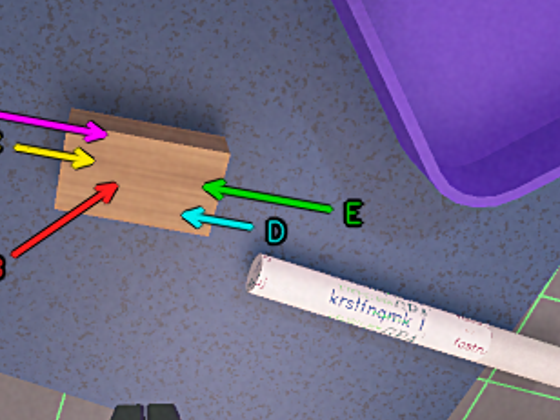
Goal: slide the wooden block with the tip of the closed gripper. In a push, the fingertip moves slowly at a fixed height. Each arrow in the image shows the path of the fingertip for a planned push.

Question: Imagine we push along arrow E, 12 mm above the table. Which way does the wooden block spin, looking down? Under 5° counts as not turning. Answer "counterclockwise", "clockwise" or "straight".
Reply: straight
